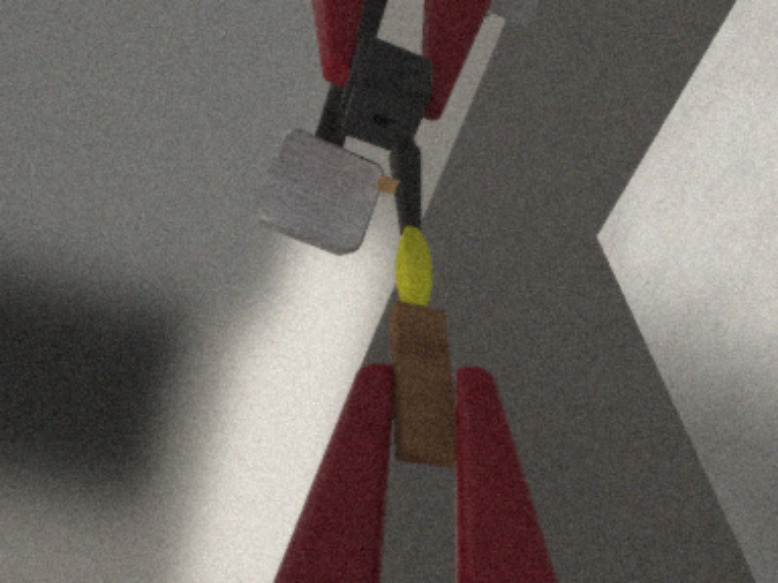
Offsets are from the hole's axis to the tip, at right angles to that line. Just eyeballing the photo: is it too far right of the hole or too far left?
It's too far right.
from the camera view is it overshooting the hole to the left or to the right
to the right
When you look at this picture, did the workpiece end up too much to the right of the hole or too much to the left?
right
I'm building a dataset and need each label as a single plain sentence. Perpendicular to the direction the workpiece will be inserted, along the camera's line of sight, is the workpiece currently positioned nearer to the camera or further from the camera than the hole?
It is positioned nearer to the camera.
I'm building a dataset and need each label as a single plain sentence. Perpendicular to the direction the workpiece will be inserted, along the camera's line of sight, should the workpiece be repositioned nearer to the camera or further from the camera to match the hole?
It should be repositioned further from the camera.
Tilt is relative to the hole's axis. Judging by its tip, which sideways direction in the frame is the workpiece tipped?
Left
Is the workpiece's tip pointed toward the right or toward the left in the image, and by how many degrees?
Toward the left, 6°
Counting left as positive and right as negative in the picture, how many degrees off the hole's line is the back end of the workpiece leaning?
-6°
